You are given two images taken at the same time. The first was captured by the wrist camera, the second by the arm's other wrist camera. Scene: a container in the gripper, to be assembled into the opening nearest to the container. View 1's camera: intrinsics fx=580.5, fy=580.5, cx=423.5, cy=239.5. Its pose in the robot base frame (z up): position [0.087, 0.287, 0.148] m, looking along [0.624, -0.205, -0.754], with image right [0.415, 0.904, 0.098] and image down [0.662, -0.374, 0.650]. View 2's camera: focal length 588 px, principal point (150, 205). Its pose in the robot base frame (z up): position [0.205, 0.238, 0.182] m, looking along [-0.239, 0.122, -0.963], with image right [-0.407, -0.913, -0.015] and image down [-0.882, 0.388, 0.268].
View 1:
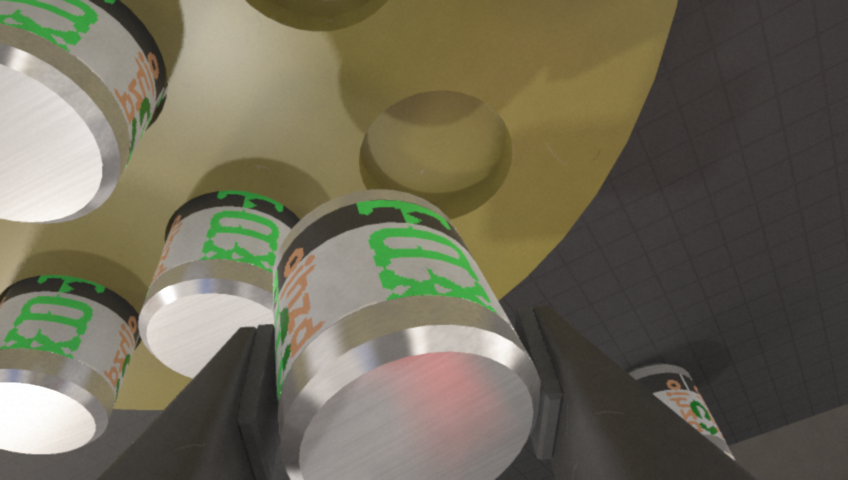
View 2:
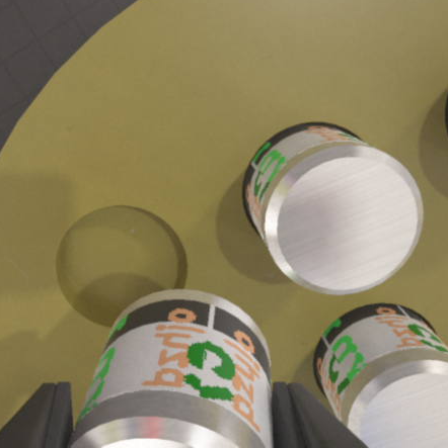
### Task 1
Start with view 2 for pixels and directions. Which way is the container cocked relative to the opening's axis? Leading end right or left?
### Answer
Right

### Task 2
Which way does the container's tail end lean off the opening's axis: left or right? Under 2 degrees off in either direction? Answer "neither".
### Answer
Left

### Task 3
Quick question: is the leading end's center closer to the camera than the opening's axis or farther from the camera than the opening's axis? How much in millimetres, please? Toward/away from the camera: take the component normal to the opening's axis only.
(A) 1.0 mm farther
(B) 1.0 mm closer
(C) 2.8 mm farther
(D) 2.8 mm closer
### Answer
C

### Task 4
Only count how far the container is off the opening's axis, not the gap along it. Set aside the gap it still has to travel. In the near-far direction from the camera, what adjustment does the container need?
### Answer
Move it nearer the camera.

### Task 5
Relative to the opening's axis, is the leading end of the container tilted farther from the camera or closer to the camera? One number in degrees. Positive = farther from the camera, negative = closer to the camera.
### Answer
-9
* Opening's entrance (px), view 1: (436, 161)
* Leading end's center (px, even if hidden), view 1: (370, 269)
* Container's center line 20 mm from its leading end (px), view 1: (393, 347)
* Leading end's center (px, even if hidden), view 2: (188, 352)
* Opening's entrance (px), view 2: (121, 268)
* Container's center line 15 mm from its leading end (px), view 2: (179, 405)
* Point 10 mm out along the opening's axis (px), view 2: (119, 284)
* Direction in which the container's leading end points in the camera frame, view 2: [0.16, -0.40, 0.90]
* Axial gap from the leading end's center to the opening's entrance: 36.6 mm
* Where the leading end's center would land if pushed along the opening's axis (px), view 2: (181, 281)
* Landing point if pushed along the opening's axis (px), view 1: (365, 153)
